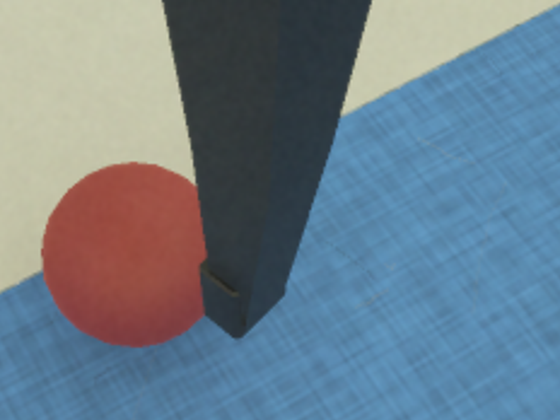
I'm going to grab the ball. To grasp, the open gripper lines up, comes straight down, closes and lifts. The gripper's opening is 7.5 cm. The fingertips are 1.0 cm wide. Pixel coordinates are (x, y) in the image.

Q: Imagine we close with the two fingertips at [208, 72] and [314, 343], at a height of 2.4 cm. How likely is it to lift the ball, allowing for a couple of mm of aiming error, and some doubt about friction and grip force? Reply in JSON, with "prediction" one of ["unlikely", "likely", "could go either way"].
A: {"prediction": "unlikely"}
